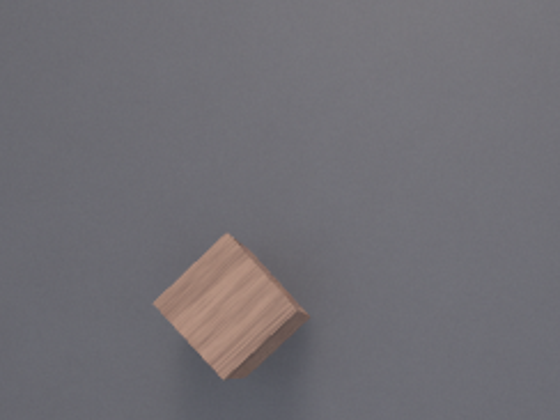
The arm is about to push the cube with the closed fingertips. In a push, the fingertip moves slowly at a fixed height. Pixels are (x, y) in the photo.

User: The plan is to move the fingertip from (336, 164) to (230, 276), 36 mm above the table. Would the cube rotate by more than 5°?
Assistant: Yes
